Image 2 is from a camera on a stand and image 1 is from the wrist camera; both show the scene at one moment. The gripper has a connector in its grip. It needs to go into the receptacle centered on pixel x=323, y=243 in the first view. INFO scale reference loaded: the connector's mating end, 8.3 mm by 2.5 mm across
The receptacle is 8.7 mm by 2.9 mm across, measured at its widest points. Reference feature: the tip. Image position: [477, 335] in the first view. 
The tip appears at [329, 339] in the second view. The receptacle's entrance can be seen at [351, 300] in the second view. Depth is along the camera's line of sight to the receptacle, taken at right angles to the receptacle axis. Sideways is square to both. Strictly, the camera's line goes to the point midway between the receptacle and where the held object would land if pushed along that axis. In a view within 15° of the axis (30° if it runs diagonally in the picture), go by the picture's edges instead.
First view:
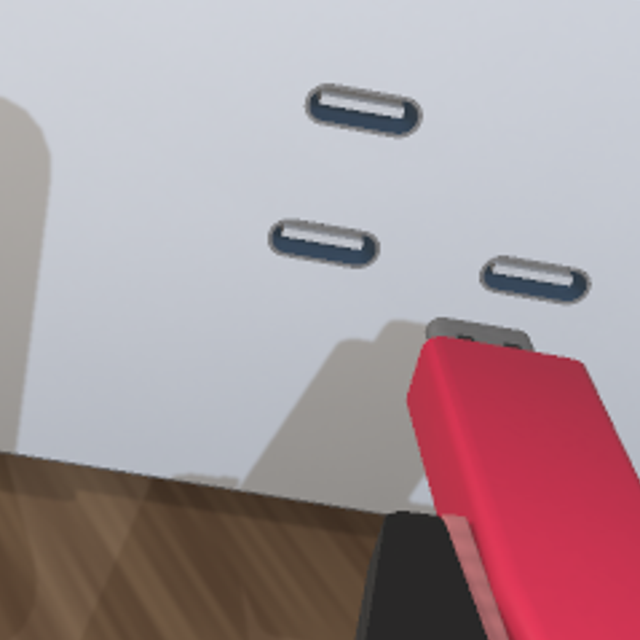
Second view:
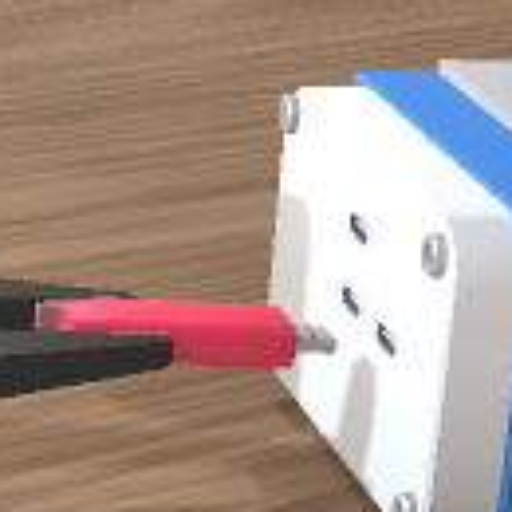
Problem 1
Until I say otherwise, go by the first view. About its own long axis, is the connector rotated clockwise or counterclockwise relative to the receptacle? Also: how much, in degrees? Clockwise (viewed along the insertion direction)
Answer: 1° counterclockwise
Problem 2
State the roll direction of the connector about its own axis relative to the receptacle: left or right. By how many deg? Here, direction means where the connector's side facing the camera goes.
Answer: 1° left
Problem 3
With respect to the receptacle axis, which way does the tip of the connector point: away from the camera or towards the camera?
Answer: Away
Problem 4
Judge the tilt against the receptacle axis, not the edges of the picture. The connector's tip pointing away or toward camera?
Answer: away
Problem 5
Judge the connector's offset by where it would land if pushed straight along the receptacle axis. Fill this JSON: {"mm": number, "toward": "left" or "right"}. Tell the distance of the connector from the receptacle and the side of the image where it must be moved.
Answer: {"mm": 9, "toward": "left"}
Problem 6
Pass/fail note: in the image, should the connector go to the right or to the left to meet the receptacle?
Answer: To the left
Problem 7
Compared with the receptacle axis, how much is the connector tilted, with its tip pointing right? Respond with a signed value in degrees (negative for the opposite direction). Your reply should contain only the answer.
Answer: 1
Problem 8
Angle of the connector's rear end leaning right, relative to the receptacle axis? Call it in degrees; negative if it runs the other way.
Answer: -1
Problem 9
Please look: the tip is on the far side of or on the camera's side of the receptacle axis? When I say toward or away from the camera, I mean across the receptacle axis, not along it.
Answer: Far side
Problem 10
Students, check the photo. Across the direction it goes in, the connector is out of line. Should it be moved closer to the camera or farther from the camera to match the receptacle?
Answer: Closer
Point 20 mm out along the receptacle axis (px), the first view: [358, 383]
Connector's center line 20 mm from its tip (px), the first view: [531, 483]
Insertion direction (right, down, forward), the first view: [0.02, -0.47, 0.88]
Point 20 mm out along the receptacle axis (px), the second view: [229, 301]
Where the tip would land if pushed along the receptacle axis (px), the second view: [373, 339]
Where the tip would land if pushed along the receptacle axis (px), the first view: [459, 289]
